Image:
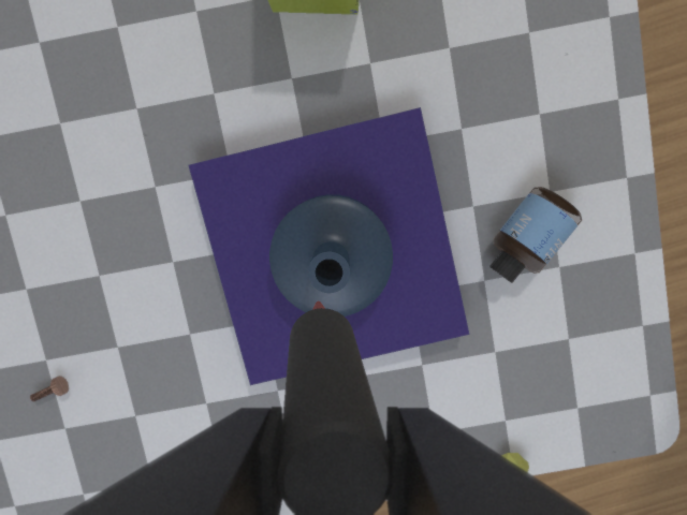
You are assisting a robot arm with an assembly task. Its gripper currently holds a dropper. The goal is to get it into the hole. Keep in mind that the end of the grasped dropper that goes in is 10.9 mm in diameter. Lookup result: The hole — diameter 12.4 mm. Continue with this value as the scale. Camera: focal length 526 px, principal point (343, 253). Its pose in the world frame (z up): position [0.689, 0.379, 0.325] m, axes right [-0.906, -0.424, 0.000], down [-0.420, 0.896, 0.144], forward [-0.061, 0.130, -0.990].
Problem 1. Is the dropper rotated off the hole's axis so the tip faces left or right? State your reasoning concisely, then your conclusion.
Tip at (318, 304)
50 mm back along its center line: (323, 356)
If it were straight, that would be at (308, 353)
The difference has a component of 15.1 px right
At about 4.16 px/mm, that's 15.1 / 4.16 = 3.6 mm
Its rear end leans asin(3.6 / 50) = 4° that way, so its tip points left
Answer: Left
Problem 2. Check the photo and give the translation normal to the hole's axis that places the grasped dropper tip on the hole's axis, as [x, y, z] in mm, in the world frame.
[-1.8, -0.9, 0.0]
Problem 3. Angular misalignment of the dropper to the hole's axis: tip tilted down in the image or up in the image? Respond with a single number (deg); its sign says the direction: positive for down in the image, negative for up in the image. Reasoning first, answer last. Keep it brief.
Tip at (318, 304)
50 mm back along its center line: (323, 356)
If it were straight, that would be at (308, 353)
The difference has a component of 2.9 px down in the image
At about 4.0 px/mm, that's 2.9 / 4.0 = 0.7 mm
Its rear end leans asin(0.7 / 50) = 1° that way, so its tip points up in the image
Answer: -1
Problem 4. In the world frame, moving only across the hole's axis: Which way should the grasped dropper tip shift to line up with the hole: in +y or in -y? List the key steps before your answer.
Move right ≈ 2.0 mm, along [-0.91, -0.42, 0.00]
Move down in the image ≈ -0.1 mm, along [-0.42, 0.91, 0.00]
y: 2.0 × -0.42 + -0.1 × 0.91 = -0.9 mm
Answer: -y
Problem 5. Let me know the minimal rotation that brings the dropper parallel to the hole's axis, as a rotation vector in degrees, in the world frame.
[-1, 4, 0]
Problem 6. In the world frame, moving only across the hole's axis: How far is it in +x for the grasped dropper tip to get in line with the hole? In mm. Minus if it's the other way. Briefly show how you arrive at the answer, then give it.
Move right ≈ 2.0 mm, along [-0.91, -0.42, 0.00]
Move down in the image ≈ -0.1 mm, along [-0.42, 0.91, 0.00]
x: 2.0 × -0.91 + -0.1 × -0.42 = -1.8 mm
Answer: -1.8
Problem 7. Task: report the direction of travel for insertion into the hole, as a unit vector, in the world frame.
[0.00, 0.00, -1.00]
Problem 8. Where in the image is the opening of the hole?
(329, 272)
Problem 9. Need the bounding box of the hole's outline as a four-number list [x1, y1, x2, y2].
[315, 259, 342, 286]
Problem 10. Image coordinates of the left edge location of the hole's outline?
(315, 272)
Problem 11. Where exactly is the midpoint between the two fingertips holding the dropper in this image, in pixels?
(334, 450)
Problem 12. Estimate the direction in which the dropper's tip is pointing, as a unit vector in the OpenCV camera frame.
[-0.07, -0.16, 0.98]
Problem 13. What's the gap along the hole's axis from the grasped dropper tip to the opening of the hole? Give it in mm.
Hard to tell from nearly end-on: roughly 47 to 72 mm. A side view would help.
